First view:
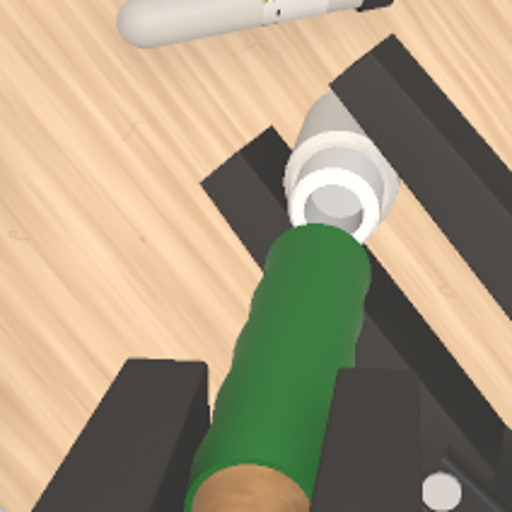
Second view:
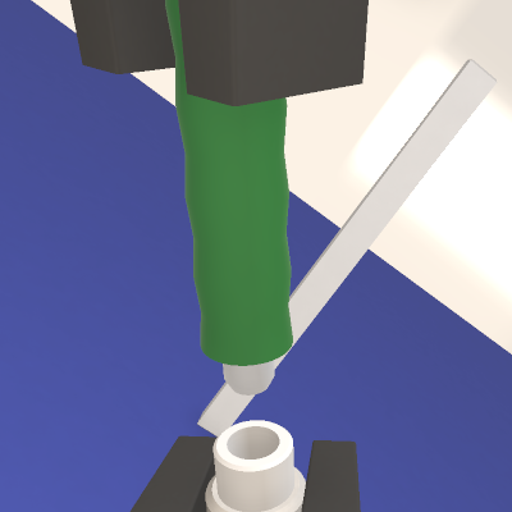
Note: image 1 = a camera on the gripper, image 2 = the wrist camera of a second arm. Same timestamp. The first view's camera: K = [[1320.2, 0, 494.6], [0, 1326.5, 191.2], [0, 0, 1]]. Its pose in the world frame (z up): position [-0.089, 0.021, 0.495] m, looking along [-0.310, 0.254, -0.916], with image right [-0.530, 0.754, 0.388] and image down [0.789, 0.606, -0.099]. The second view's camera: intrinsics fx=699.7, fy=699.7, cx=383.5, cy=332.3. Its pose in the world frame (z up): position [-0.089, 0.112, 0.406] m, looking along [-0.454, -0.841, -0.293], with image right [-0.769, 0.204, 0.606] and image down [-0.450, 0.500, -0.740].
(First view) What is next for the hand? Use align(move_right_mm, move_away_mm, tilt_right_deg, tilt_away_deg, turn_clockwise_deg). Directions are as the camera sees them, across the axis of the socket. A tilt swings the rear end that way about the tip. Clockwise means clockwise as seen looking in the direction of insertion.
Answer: align(-0.1, 0.0, 0, 0, 0)
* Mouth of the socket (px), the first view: [333, 212]
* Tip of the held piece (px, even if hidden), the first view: [325, 246]
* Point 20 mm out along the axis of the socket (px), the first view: [309, 300]
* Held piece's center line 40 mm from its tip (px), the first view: [260, 486]
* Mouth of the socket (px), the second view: [253, 442]
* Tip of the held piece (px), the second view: [250, 384]
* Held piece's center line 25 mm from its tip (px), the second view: [236, 168]
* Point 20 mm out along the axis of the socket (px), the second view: [243, 293]
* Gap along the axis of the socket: 8 mm
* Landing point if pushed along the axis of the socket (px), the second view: [253, 442]
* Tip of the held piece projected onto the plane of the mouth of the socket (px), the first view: [334, 212]
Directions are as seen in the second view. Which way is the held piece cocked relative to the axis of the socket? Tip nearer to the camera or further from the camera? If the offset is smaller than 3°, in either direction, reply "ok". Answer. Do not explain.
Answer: ok
